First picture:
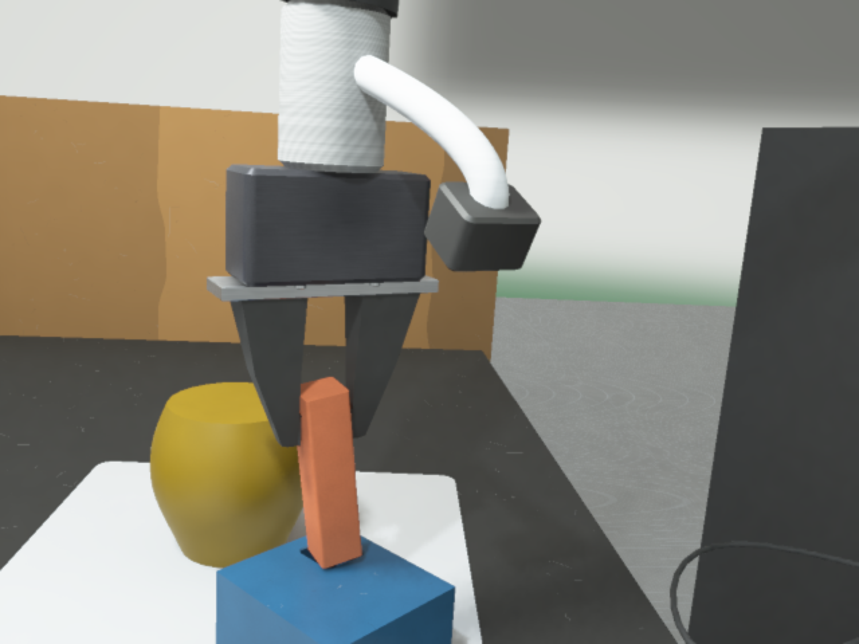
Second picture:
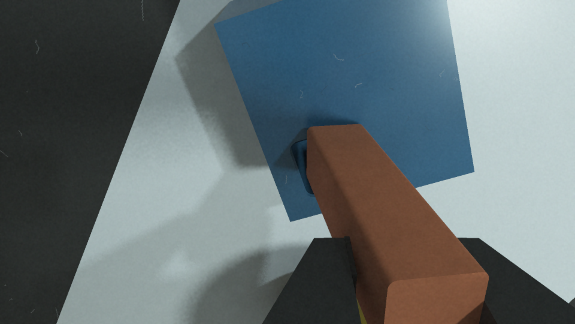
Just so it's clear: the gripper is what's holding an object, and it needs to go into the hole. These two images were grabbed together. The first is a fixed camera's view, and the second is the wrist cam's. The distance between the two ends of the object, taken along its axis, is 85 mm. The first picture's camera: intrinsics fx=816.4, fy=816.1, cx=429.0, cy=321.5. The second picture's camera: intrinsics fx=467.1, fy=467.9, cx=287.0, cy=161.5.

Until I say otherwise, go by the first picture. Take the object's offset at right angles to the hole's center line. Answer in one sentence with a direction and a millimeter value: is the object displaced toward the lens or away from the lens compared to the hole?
It is displaced 7 mm toward the lens.
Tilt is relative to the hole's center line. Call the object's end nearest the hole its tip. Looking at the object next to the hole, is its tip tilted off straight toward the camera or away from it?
Its tip is tilted off away from the camera.
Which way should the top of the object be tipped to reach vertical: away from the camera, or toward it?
away
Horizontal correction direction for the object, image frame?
left
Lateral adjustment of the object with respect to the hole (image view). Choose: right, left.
Left
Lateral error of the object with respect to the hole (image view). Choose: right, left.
Right
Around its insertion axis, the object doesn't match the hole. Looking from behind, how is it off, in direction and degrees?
Clockwise by 18°
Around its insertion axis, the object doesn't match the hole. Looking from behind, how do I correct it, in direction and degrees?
Counter-clockwise by 18°
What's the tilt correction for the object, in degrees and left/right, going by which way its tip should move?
7° left
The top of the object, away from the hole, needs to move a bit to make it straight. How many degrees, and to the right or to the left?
7° to the right
